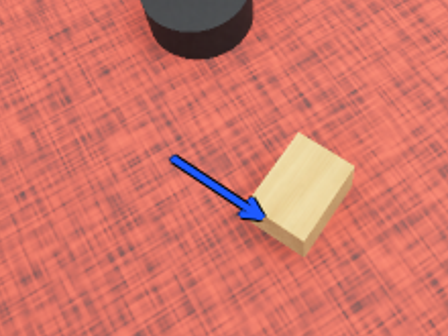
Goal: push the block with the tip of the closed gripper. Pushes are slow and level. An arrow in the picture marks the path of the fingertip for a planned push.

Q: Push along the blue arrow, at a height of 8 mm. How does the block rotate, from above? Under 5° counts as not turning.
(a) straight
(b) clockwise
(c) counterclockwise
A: c
